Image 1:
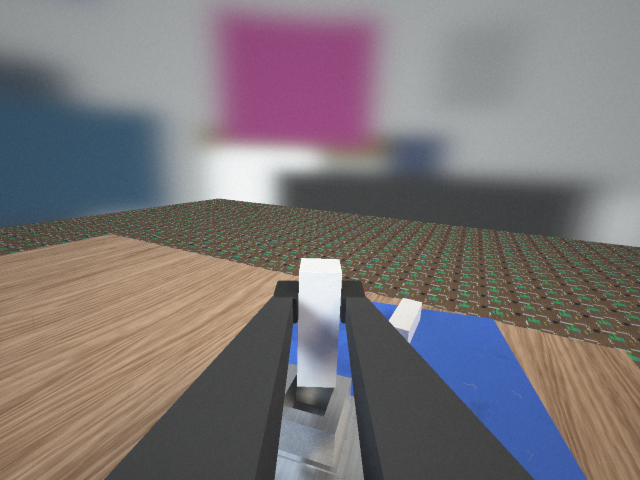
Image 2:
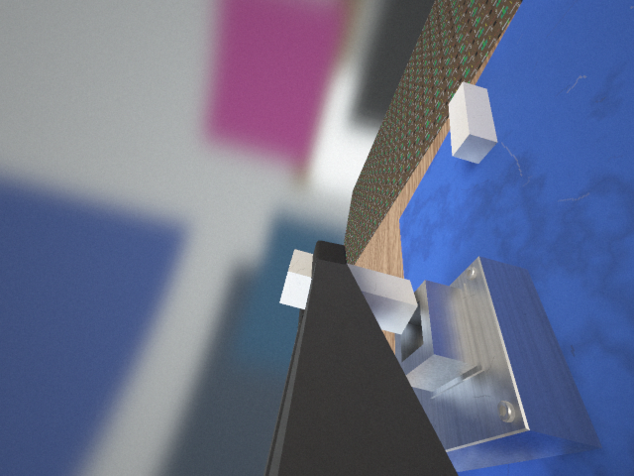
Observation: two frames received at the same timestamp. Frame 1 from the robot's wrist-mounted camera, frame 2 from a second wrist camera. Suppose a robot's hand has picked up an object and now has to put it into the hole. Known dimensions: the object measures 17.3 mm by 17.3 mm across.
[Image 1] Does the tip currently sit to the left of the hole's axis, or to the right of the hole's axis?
Right
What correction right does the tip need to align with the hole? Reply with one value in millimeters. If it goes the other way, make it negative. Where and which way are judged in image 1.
-3.2
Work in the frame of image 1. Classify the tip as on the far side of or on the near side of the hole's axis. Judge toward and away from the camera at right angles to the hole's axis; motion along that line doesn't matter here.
Far side
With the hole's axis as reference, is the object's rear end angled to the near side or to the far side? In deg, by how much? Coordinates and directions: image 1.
0°
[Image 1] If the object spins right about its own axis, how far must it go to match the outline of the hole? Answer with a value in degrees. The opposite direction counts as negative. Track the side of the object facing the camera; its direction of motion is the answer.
-17
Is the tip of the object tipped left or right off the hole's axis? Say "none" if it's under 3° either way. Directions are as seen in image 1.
none
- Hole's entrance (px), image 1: x=308, y=393
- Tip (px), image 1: x=316, y=374
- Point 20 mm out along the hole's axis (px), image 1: x=309, y=354
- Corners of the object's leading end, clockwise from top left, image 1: x=299, y=361, x=333, y=362, x=335, y=387, x=297, y=386
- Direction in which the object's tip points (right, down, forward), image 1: [-0.03, 0.97, 0.26]
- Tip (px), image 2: x=405, y=306
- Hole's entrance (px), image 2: x=410, y=331
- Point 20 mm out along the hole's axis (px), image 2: x=365, y=319
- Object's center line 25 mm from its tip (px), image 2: x=352, y=292
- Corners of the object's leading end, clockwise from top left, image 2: x=410, y=280, x=418, y=305, x=401, y=334, x=395, y=307
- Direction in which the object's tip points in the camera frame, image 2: [0.96, 0.26, 0.05]
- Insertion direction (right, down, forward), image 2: [0.96, 0.26, 0.05]
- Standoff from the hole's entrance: 1.3 mm
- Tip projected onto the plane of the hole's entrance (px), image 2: x=408, y=307
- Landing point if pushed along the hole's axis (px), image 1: x=316, y=376
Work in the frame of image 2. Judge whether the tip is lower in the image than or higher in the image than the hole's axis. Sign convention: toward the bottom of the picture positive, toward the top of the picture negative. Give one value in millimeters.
-9.6
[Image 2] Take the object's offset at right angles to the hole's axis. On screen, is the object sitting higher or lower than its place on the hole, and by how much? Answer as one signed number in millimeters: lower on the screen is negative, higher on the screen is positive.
+9.6 mm
